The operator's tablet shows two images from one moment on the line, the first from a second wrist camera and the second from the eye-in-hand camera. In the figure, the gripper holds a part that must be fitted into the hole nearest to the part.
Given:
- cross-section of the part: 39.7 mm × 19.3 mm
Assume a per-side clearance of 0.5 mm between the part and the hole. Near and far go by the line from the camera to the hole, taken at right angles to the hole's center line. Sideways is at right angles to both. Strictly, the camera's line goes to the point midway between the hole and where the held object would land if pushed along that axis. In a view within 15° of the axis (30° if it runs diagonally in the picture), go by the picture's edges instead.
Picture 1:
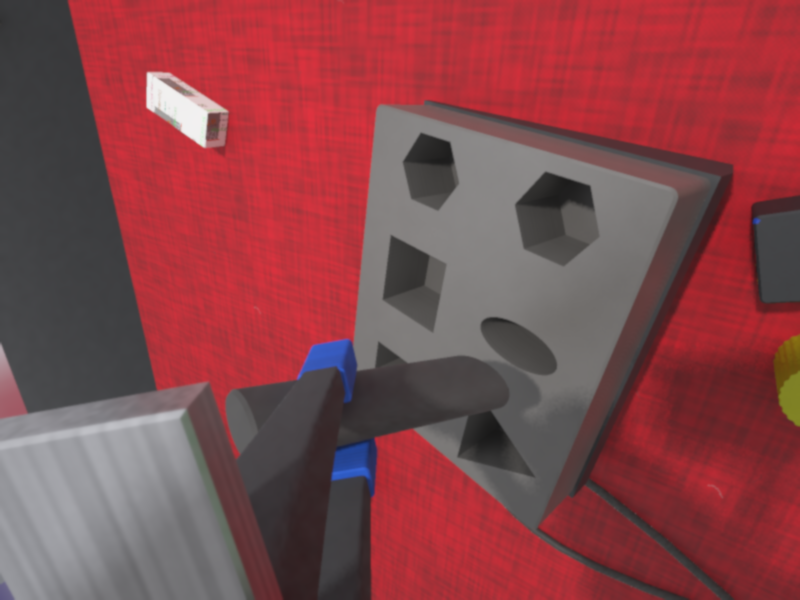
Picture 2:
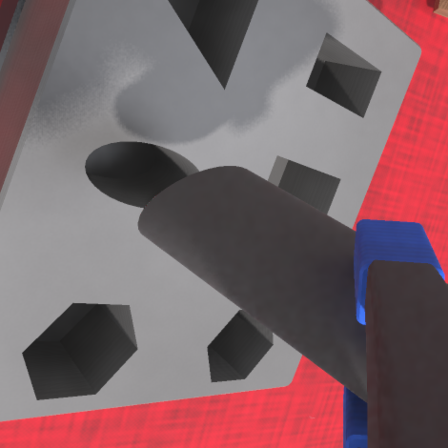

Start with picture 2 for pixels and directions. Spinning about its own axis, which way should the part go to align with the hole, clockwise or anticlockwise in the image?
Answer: It should go clockwise.
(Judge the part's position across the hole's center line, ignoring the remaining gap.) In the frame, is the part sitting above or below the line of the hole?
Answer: Above
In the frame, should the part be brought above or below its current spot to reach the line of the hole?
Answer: Below
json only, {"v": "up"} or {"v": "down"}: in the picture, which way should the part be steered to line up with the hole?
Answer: {"v": "down"}
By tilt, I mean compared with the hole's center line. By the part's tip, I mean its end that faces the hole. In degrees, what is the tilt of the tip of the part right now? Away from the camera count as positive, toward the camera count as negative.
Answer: -16°
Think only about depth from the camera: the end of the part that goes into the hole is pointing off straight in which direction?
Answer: Toward the camera
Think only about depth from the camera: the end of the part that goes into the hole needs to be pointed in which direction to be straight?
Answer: Away from the camera
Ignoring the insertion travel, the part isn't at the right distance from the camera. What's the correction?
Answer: Move it farther from the camera.
